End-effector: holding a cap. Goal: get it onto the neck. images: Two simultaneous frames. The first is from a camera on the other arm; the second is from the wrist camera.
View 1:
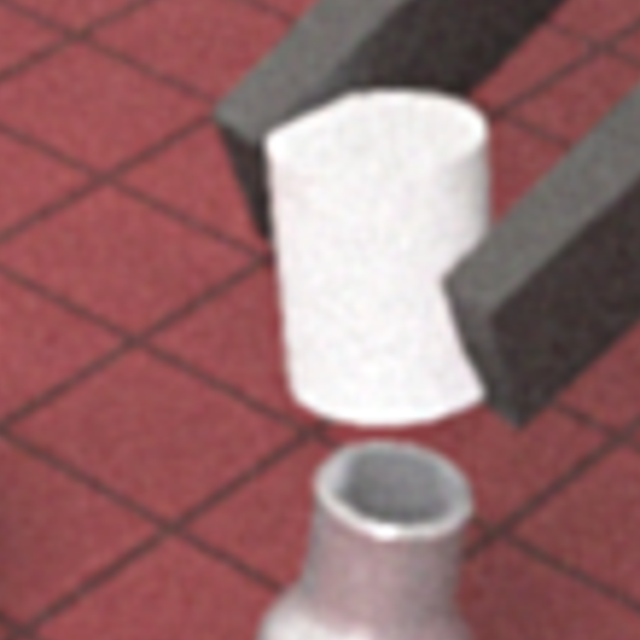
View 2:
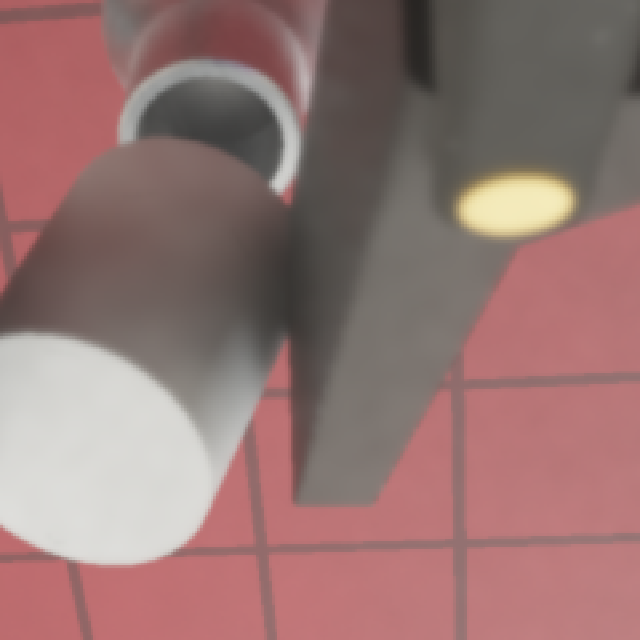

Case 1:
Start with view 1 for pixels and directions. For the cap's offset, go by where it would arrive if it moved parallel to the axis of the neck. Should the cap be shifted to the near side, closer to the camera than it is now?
No
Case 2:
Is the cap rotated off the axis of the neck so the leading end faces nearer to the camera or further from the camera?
nearer
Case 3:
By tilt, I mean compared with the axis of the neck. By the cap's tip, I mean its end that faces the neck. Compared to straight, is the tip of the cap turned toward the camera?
Yes
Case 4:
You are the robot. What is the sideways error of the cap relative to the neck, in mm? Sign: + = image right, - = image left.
-1.6 mm
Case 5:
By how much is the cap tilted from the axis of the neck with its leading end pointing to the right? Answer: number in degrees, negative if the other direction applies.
12
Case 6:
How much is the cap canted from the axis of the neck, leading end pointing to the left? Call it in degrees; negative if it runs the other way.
-12
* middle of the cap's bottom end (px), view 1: (395, 375)
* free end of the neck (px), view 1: (395, 486)
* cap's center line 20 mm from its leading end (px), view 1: (379, 180)
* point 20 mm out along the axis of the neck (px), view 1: (423, 313)
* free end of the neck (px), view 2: (209, 145)
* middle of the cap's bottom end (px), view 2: (185, 250)
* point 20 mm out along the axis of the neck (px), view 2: (191, 287)
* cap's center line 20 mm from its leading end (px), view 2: (93, 414)
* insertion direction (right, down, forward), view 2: [0.10, -0.68, 0.73]
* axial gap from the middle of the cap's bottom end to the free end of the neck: 13.0 mm
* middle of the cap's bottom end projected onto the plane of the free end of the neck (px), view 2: (197, 161)
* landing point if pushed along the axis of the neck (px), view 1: (377, 487)
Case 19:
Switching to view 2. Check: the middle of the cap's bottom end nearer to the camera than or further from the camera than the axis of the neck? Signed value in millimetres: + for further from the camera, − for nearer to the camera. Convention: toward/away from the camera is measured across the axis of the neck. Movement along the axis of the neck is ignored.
1.6
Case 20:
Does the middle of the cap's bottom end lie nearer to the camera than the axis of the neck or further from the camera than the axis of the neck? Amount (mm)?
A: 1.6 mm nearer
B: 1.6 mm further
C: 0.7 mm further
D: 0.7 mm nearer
B
